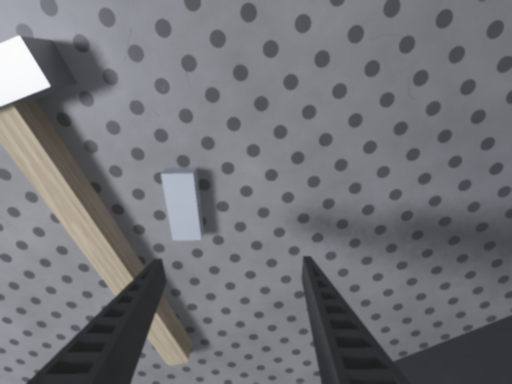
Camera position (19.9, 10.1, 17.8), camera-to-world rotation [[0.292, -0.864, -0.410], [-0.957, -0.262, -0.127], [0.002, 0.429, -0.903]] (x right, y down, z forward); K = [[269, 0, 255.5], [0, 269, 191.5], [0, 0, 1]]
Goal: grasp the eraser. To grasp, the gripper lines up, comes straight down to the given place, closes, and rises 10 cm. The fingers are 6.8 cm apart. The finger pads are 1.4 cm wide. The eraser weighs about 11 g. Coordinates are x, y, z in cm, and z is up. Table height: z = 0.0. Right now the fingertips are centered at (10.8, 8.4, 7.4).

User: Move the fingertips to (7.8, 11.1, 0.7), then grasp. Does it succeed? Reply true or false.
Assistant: true
